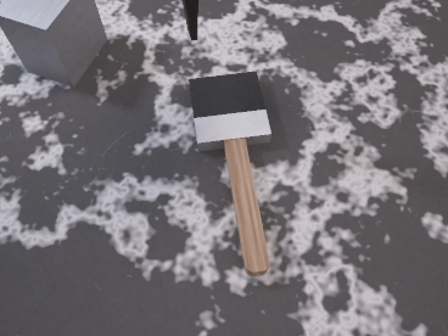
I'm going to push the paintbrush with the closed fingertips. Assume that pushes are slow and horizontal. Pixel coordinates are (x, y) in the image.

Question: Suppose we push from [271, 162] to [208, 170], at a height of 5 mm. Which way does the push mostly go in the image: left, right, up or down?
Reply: left

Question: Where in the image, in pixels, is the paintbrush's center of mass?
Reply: [234, 140]

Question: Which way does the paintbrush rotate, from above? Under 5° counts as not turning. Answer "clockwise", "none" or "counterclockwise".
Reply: clockwise
